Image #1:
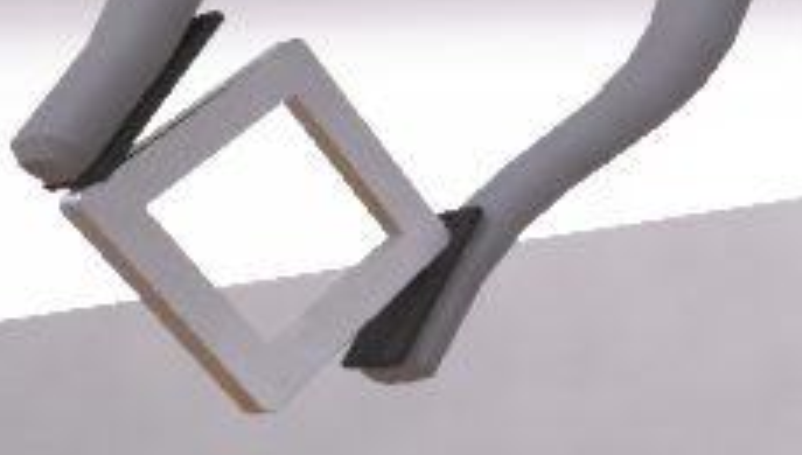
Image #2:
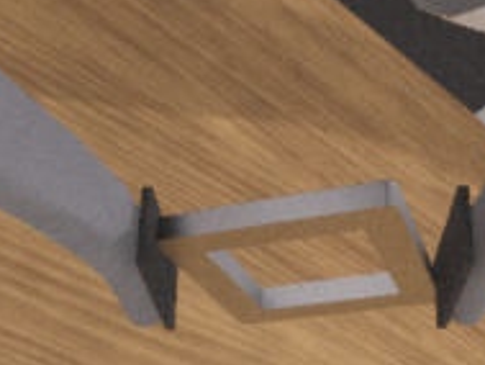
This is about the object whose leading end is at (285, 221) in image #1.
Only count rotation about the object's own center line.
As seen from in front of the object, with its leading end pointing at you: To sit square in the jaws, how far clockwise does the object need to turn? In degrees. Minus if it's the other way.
-17

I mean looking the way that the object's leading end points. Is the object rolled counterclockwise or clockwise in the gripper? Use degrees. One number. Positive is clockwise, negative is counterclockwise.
-17

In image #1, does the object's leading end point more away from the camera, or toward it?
Toward

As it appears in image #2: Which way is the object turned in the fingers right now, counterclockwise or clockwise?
Counterclockwise
